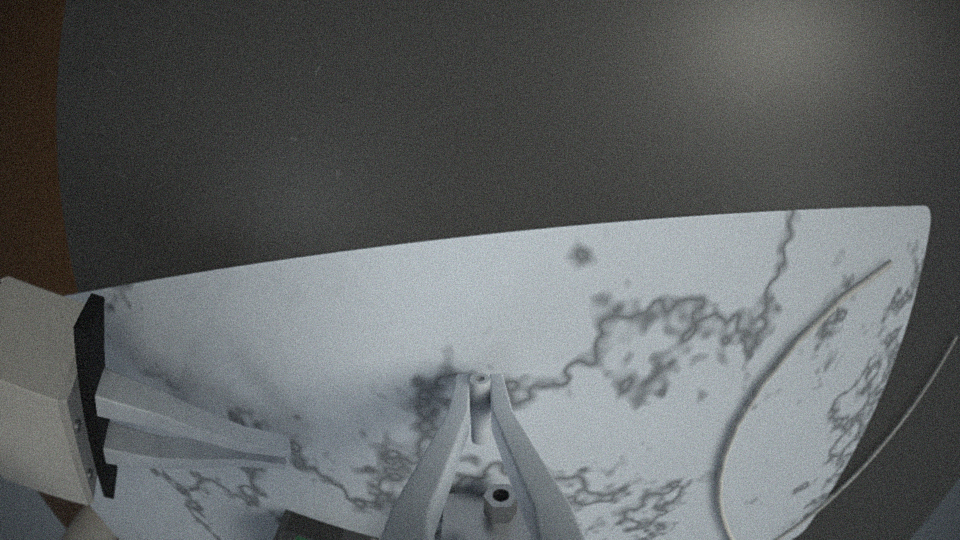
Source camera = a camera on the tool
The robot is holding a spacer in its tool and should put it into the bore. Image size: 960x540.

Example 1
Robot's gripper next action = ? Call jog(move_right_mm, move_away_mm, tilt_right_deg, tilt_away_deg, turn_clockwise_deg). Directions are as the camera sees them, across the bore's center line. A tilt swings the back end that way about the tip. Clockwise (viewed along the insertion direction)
jog(8.1, 2.4, 0, -1, 0)
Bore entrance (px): [500, 495]
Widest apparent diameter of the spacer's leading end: 19 px
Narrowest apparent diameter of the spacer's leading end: 13 px
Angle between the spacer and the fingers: 91°
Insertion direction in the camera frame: [0.01, 0.93, 0.36]
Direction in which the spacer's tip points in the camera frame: [0.02, 0.94, 0.35]
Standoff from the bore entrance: 37.7 mm
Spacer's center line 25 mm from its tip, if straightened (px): [480, 385]
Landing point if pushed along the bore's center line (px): [481, 499]
